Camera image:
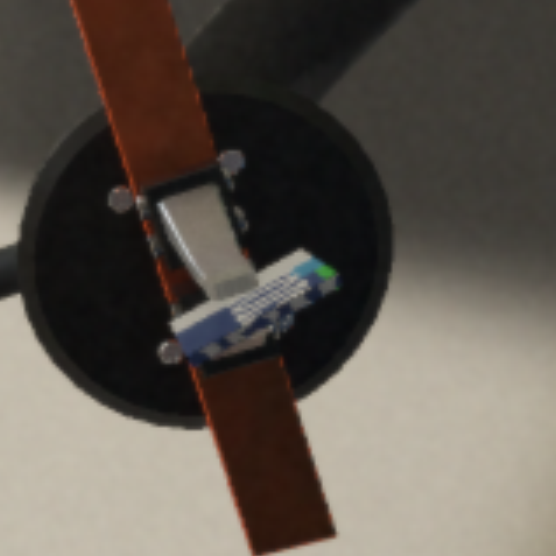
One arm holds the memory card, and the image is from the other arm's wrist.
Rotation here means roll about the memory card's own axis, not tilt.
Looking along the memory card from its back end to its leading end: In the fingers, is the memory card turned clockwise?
Yes
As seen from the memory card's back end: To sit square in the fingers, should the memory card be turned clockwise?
No
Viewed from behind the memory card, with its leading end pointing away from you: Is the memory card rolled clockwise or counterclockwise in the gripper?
Clockwise
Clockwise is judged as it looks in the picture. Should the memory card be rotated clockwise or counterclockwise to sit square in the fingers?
Clockwise
